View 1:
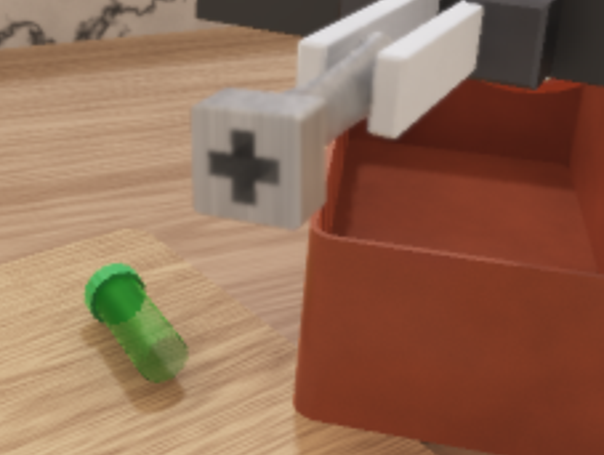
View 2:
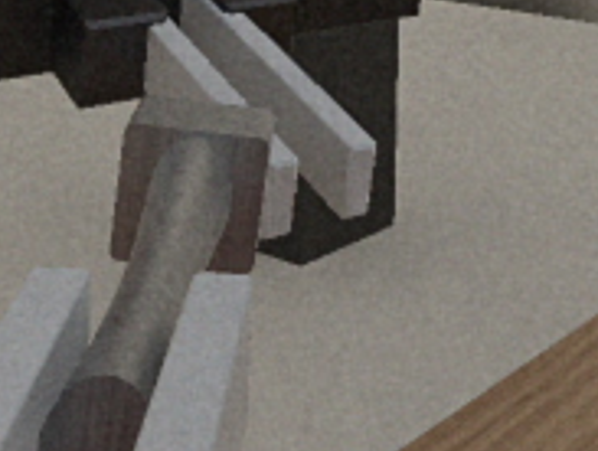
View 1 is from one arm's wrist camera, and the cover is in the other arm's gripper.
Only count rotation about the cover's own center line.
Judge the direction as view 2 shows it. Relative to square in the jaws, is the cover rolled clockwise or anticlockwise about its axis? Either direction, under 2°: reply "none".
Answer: Clockwise
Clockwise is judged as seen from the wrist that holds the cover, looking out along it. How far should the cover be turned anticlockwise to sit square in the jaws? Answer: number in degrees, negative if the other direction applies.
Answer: 5
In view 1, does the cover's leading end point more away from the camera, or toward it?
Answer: Toward
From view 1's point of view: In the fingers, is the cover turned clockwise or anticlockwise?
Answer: Anticlockwise
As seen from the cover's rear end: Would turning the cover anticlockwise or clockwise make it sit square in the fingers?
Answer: Anticlockwise
